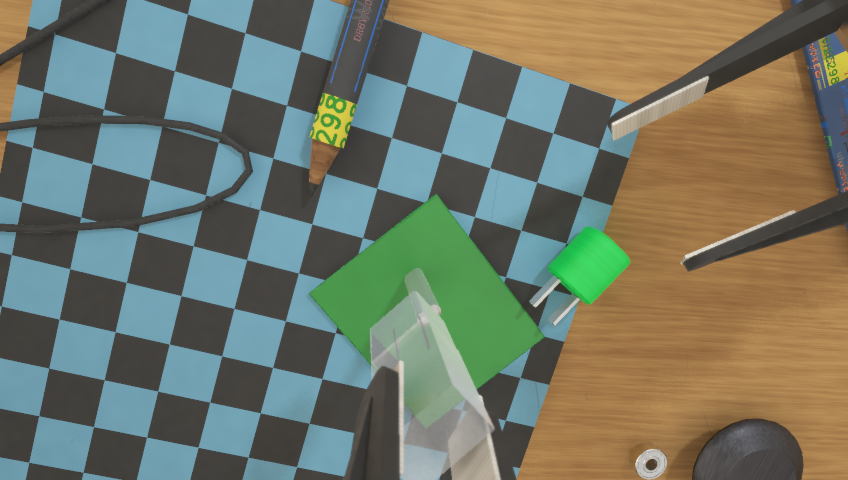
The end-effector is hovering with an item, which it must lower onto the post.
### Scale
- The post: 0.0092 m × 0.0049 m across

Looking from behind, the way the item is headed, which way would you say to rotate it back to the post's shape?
Clockwise.
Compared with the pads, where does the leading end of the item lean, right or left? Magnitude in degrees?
0 deg
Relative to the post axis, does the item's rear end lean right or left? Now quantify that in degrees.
0 deg
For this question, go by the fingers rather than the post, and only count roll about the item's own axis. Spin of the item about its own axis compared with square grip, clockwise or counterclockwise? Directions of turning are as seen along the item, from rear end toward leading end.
Clockwise
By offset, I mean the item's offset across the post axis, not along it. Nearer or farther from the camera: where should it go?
farther
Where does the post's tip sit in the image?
[429, 316]
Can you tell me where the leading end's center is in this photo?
[407, 326]
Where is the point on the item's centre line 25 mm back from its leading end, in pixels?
[415, 359]
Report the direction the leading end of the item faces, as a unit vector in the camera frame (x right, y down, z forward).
[-0.11, -0.18, 0.98]
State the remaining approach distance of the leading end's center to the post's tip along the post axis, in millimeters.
20 mm
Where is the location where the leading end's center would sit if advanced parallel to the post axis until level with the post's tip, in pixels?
[401, 306]
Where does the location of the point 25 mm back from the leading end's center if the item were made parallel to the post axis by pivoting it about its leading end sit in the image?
[415, 359]
